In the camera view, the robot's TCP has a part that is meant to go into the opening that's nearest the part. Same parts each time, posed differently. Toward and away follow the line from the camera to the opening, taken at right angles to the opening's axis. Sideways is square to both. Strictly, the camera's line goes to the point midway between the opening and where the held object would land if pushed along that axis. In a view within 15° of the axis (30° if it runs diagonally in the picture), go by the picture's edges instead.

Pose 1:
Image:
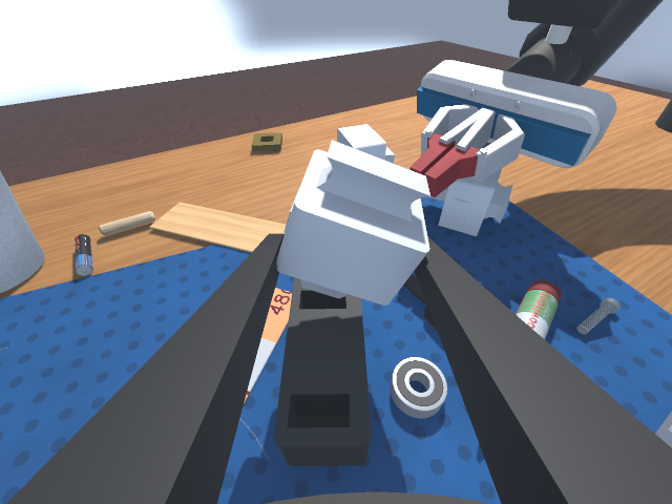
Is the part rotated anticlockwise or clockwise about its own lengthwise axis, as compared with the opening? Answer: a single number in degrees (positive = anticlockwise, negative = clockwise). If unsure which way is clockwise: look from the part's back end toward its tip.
-6.8

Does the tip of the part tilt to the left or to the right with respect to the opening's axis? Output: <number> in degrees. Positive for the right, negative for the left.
-20.0

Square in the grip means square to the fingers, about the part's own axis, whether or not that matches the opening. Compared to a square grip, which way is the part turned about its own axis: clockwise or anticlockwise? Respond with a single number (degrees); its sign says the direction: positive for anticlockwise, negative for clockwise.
-6.8

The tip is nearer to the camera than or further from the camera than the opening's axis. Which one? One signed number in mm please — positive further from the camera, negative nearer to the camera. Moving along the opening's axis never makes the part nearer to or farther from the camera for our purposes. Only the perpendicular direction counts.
-4.3

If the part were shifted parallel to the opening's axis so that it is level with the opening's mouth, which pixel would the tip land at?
(323, 305)

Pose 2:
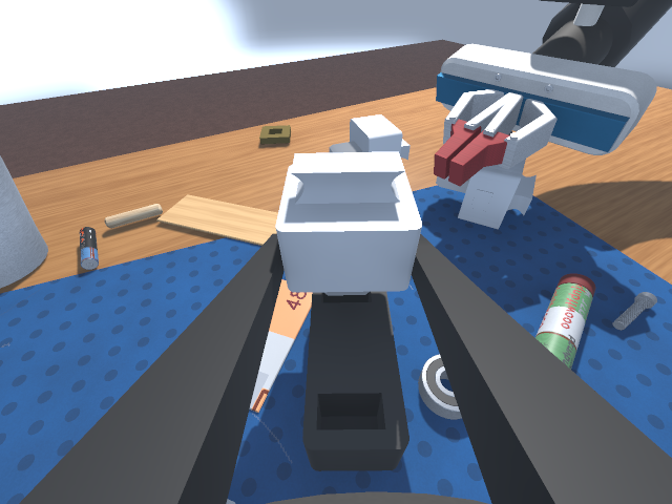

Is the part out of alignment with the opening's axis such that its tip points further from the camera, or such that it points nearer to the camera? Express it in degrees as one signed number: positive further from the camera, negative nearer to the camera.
0.0

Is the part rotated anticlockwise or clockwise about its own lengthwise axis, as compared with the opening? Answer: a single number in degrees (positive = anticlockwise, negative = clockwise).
0.0

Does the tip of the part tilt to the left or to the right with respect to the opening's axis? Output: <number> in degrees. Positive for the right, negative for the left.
0.0

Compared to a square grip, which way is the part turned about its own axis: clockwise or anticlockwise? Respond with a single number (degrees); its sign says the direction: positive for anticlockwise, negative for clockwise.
0.0

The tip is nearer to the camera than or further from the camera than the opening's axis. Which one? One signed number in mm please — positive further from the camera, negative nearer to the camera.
0.0

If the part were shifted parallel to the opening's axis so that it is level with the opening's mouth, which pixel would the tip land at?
(346, 292)

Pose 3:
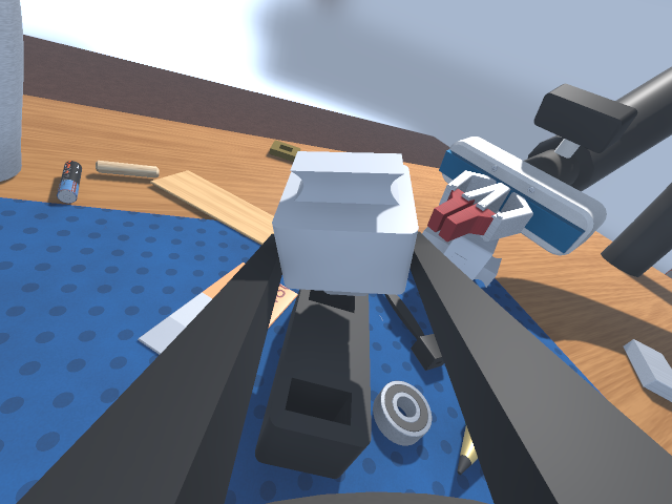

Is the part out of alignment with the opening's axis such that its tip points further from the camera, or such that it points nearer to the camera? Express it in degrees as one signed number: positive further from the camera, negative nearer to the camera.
13.5

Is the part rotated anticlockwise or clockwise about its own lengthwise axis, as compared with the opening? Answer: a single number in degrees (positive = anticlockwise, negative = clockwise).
0.6

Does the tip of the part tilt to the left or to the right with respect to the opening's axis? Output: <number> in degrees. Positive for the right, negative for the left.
15.8

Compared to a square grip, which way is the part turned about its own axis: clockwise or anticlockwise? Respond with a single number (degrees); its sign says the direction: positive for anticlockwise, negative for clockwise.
-5.3

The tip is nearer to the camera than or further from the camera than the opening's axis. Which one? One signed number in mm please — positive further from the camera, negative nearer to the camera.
-2.5

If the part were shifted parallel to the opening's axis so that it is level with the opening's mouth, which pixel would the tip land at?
(339, 304)

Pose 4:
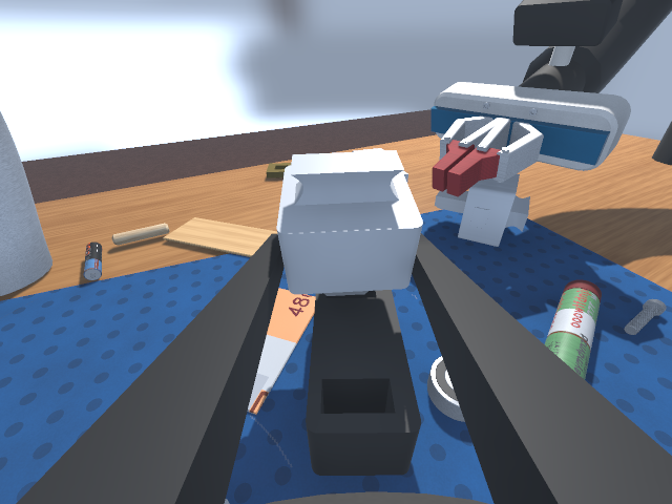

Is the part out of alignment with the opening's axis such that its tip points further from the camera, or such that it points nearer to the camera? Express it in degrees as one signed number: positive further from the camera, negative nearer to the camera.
9.9

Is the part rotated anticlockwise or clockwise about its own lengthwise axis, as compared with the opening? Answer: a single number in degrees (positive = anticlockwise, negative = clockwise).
2.8

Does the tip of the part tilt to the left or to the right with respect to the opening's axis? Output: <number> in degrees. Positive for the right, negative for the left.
-0.1

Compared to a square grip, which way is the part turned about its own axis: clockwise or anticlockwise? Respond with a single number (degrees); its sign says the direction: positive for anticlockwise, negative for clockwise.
2.8

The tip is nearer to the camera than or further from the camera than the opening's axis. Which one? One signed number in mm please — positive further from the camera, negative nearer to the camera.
-0.6

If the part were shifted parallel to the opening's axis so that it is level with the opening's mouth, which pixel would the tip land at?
(345, 290)

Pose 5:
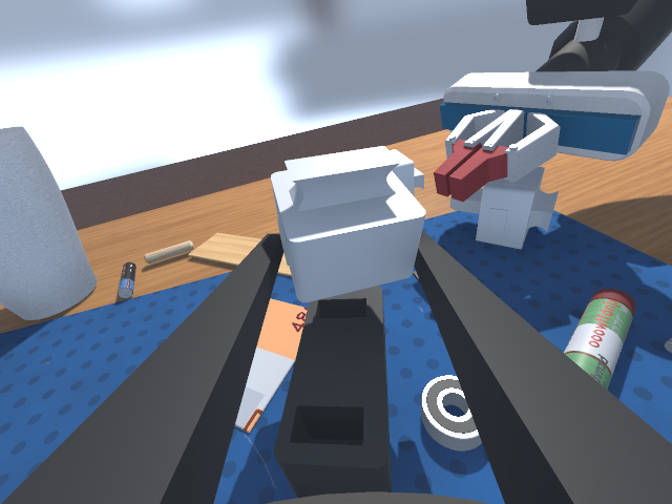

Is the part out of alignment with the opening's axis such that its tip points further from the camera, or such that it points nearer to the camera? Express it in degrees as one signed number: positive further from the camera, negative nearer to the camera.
10.1

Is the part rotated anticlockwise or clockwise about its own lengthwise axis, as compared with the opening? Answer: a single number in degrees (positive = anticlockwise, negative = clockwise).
21.2

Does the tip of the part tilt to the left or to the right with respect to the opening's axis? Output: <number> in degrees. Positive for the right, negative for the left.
-5.7

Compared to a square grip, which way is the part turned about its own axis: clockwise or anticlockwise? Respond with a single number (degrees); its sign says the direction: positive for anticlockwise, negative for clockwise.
16.1

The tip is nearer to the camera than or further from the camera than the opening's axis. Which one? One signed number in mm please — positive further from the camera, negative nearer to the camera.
5.9

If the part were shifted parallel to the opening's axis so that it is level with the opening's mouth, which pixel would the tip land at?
(344, 299)

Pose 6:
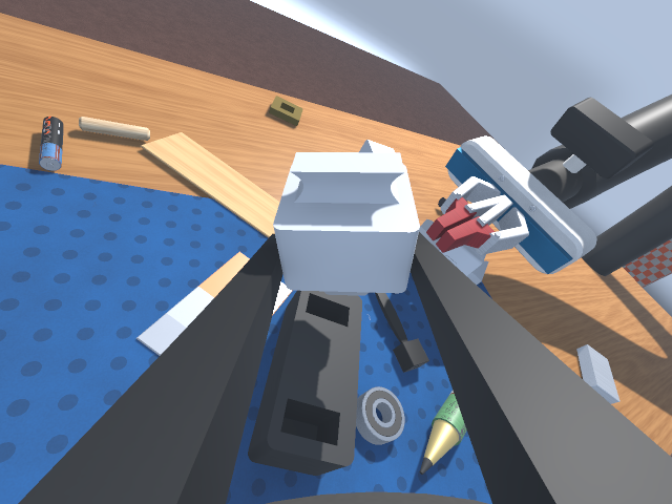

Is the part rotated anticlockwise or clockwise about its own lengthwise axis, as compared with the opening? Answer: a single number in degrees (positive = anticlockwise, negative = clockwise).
3.0

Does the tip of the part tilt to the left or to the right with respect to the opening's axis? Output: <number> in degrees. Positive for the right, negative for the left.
24.0

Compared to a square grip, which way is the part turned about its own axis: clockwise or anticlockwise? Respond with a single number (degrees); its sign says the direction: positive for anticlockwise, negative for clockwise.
-3.1

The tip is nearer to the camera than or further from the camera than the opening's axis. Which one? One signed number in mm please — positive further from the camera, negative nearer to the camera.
-0.2

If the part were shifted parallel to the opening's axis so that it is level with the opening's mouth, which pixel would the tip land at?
(328, 309)

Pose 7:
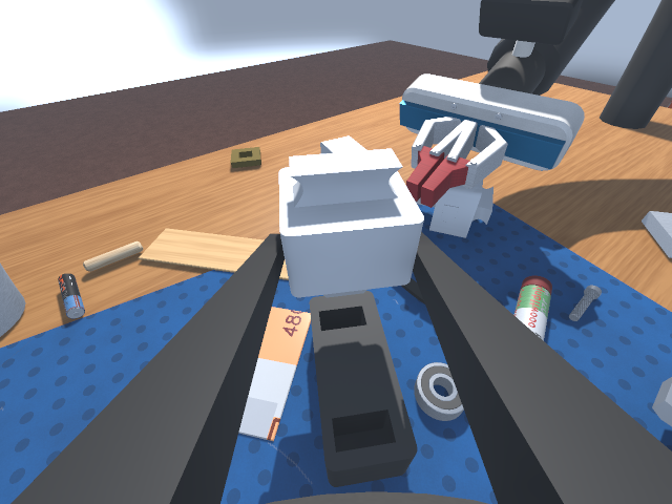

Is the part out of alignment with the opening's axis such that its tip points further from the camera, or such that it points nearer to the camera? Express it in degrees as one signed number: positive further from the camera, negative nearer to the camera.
-0.4

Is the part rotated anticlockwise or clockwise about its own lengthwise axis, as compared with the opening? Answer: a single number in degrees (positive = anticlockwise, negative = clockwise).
0.0

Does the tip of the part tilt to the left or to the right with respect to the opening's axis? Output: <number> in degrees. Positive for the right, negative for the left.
-0.2

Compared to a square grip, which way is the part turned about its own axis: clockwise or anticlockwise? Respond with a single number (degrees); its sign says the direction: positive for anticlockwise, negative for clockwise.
7.8

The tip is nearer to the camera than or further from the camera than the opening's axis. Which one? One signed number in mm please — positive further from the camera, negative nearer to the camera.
0.8

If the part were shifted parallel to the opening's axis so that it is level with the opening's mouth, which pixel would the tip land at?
(343, 316)

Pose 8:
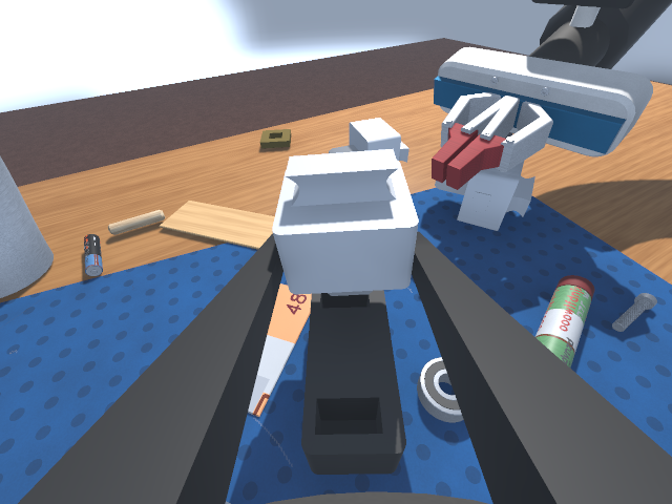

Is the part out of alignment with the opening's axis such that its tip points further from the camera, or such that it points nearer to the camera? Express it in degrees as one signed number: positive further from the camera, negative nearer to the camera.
0.0

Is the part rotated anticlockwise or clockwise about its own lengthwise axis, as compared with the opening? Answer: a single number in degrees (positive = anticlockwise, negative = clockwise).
0.0

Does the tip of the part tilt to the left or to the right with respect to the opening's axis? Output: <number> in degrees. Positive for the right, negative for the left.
2.4

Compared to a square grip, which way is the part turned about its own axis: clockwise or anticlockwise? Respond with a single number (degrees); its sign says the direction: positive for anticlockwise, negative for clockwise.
0.0

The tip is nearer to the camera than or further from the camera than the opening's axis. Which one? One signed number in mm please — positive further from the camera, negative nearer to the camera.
0.6

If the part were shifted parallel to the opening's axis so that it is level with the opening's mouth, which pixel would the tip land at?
(350, 296)
